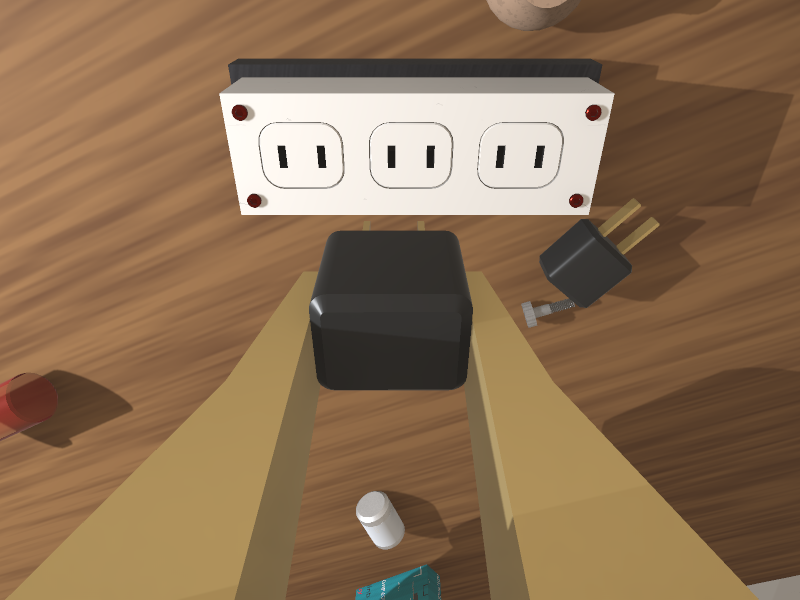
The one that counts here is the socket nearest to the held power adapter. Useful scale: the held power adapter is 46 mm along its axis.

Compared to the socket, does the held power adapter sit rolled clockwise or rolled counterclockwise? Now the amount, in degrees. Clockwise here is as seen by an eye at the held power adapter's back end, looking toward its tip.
0°
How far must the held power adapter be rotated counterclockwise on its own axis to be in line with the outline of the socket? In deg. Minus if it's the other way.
0
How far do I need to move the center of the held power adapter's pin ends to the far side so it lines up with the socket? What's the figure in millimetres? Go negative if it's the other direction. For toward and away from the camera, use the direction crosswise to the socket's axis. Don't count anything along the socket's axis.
-1.2
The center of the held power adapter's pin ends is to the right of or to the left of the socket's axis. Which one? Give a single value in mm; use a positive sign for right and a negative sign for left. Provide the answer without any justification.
-4.9
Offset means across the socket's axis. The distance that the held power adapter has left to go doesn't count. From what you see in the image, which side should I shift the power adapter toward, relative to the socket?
The right
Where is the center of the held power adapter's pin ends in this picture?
(394, 232)
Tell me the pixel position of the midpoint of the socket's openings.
(411, 156)
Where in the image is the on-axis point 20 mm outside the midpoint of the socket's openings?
(412, 177)
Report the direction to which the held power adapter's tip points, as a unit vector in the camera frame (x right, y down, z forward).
[0.00, -0.55, 0.84]
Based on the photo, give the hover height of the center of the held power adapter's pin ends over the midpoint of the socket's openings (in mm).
54.5
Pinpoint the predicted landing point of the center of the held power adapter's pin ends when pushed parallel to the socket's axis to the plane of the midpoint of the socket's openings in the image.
(396, 160)
